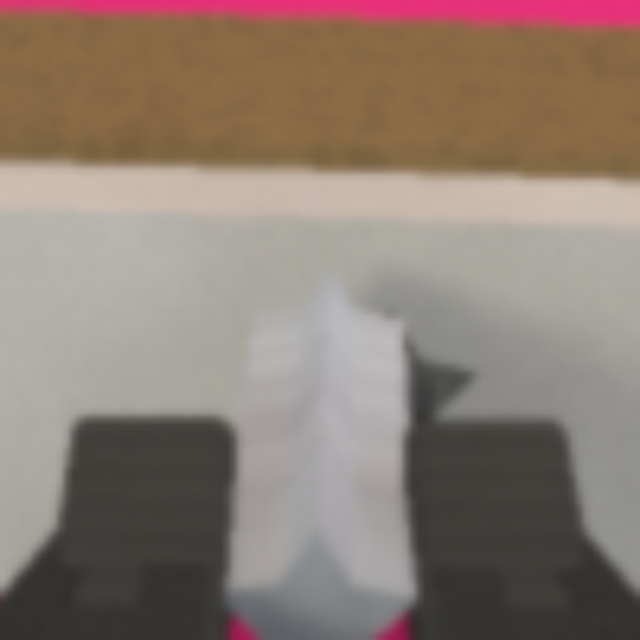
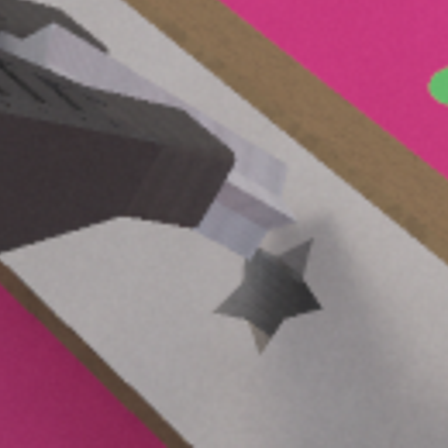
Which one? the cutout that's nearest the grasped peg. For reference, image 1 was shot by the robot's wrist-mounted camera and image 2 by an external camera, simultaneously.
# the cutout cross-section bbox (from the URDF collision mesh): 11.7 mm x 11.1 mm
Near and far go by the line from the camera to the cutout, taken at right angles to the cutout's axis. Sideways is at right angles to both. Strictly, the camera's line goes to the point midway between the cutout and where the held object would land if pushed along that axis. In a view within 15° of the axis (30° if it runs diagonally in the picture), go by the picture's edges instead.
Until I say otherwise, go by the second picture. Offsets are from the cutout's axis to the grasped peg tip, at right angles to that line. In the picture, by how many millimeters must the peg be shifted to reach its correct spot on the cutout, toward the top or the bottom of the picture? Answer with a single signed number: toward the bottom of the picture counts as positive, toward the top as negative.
+5.1 mm

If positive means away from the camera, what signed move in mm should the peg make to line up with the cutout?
-3.6 mm
